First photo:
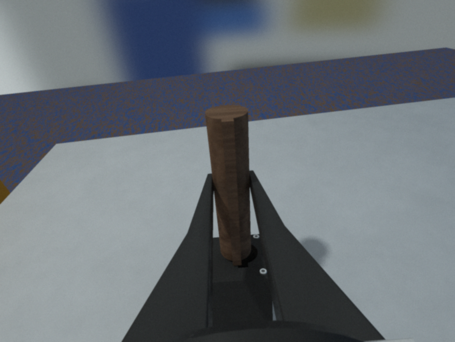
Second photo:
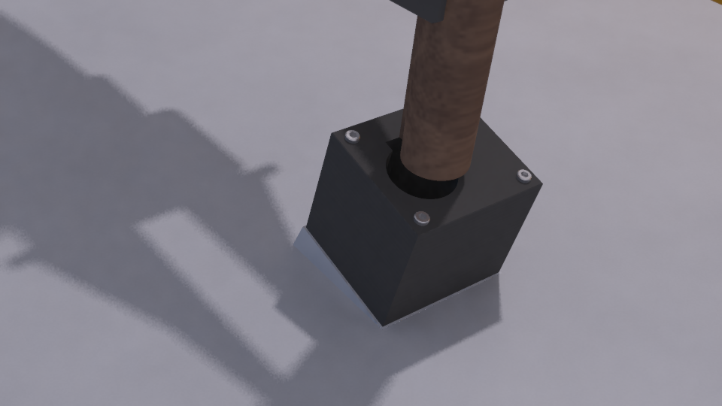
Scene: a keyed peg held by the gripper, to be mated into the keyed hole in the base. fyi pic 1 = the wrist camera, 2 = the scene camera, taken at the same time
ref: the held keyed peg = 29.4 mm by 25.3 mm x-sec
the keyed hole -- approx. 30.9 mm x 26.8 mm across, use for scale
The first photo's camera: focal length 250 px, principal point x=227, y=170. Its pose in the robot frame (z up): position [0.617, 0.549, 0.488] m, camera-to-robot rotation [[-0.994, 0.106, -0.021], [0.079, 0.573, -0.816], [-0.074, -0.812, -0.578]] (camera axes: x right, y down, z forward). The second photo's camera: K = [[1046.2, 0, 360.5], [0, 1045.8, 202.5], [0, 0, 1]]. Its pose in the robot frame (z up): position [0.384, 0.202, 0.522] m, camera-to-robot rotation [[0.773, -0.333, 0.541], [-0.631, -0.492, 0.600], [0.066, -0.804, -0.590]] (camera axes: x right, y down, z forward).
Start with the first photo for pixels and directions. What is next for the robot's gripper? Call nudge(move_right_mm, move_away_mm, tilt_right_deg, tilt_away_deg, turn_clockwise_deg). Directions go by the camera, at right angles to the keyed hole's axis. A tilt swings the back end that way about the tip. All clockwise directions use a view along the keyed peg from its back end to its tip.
nudge(4.6, 0.1, -1, 10, 1)
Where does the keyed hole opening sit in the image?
x=241, y=252
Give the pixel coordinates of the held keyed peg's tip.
x=235, y=248
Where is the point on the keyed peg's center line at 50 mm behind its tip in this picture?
x=232, y=200
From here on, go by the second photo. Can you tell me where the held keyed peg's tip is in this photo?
x=435, y=158
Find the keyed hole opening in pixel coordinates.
x=422, y=171
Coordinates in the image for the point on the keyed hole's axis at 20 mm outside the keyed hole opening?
x=436, y=131
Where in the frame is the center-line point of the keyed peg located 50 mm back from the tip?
x=457, y=37
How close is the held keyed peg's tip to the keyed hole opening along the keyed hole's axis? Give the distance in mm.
4.6 mm
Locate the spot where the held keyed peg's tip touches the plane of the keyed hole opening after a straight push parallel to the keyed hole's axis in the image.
x=432, y=167
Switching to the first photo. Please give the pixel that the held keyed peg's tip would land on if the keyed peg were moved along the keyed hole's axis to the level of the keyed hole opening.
x=236, y=252
